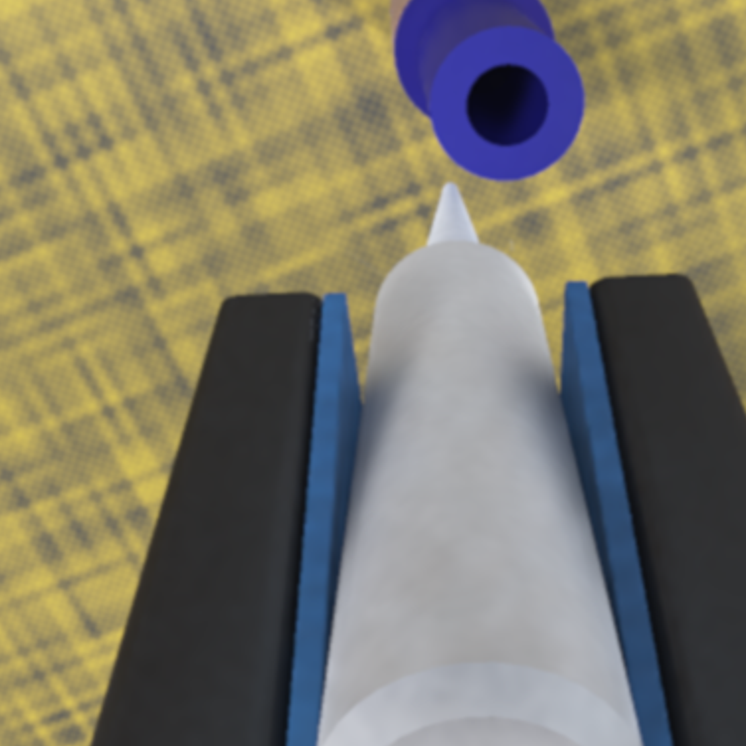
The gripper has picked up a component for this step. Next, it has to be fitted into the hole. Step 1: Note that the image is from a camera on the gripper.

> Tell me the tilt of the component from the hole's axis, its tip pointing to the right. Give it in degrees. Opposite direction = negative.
3
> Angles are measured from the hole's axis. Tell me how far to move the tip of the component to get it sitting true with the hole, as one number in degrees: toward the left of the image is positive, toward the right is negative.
3°
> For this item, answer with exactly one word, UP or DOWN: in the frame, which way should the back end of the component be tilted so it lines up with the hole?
UP
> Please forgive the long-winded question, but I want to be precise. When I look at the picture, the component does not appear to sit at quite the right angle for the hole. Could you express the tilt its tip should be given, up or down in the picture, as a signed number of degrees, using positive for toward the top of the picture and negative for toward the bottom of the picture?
-2°
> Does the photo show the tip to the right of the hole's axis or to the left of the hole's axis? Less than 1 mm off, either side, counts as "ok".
left
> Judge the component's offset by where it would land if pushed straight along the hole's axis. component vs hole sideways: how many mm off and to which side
5.0 mm, left
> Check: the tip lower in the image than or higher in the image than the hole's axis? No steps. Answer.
lower
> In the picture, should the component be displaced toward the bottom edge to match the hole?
No
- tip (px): (450, 189)
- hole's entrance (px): (507, 105)
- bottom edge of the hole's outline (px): (506, 146)
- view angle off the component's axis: 17 degrees
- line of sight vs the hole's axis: 12 degrees
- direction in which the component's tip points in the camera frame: [0.00, -0.36, 0.93]
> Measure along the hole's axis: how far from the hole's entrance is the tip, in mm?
Unclear when looking along the axis: roughly 0 to 6 mm. A side view would settle it.
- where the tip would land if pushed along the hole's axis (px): (448, 183)
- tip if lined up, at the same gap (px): (510, 110)
